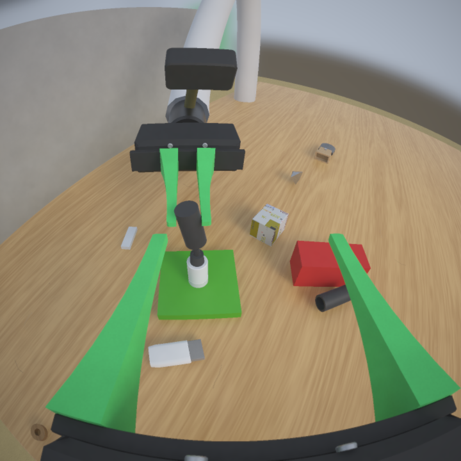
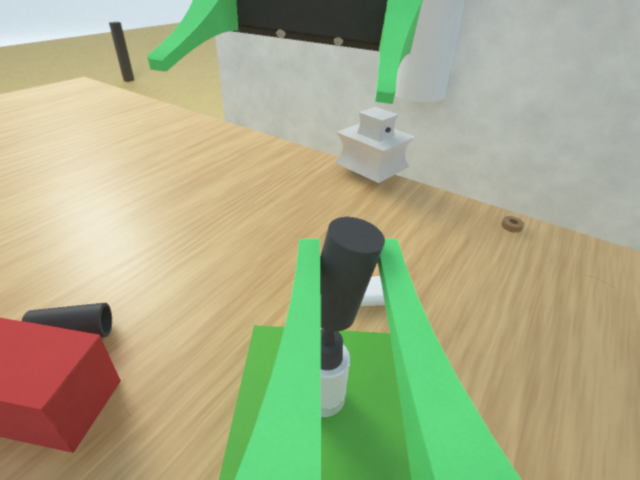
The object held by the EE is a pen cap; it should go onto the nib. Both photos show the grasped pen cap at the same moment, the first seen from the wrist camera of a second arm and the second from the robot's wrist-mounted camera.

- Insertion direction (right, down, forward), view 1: [-0.06, 0.71, 0.70]
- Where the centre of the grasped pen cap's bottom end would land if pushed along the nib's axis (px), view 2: x=329, y=327
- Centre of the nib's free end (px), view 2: x=328, y=328
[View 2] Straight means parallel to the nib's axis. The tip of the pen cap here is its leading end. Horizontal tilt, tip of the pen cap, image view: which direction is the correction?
Right
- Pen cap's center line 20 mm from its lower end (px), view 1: x=190, y=223
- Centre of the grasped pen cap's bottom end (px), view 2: x=330, y=311
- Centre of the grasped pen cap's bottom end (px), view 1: x=195, y=241
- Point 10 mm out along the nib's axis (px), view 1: x=196, y=240
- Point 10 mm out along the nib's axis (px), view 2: x=330, y=309
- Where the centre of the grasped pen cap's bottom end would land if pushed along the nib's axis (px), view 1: x=196, y=248
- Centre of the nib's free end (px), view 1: x=196, y=248
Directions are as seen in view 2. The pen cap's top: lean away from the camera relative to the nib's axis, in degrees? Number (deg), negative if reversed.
1
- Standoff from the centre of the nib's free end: 8.6 mm
